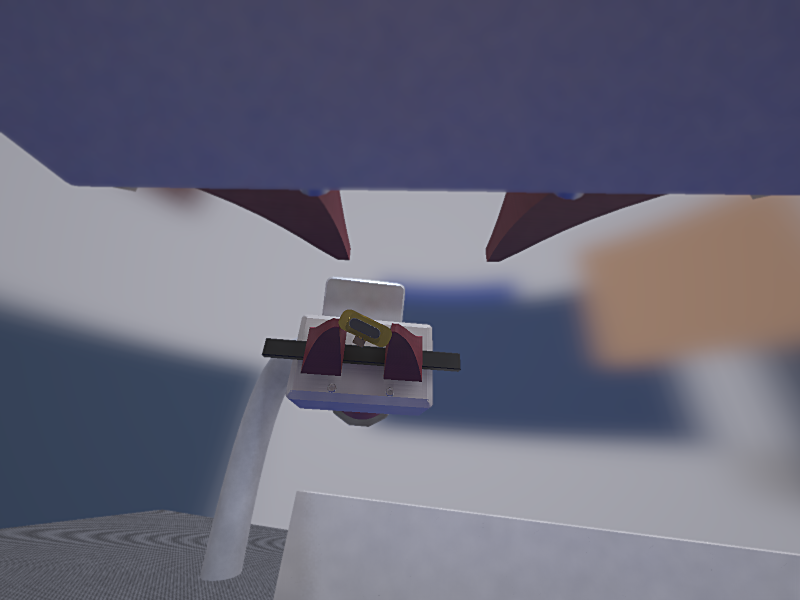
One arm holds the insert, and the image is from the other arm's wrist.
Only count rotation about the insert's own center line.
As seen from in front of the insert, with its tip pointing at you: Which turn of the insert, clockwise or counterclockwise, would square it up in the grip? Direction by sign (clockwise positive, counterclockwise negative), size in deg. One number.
-20.8
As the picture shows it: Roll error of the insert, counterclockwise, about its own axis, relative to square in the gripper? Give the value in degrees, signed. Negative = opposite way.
-20.8
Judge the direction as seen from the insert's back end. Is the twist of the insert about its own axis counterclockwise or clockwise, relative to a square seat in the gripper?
Counterclockwise
